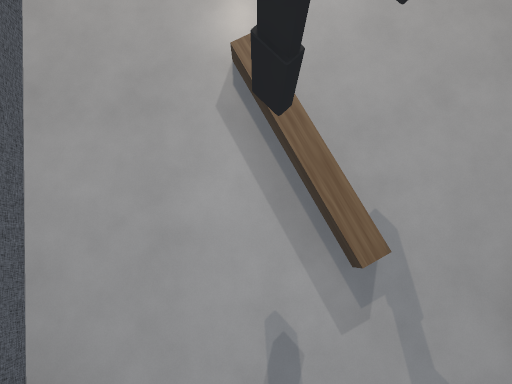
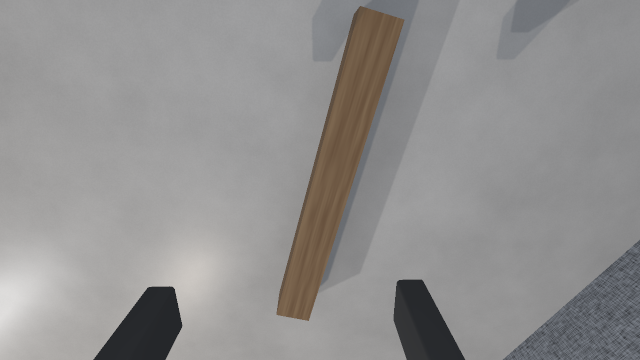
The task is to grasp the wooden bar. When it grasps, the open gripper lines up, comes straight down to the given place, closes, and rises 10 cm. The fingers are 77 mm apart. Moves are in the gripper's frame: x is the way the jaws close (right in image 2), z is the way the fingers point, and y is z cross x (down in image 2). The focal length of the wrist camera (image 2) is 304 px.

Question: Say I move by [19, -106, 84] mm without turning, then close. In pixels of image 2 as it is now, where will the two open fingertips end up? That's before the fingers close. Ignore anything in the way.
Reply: [250, 13] and [404, 12]

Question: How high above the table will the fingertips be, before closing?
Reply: 11 mm

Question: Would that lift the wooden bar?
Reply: Yes

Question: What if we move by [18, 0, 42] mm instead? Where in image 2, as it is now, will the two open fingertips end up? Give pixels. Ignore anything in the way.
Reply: [252, 243] and [409, 239]

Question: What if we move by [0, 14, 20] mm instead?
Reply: [203, 299] and [380, 294]

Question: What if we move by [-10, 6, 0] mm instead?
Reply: [155, 320] and [367, 314]
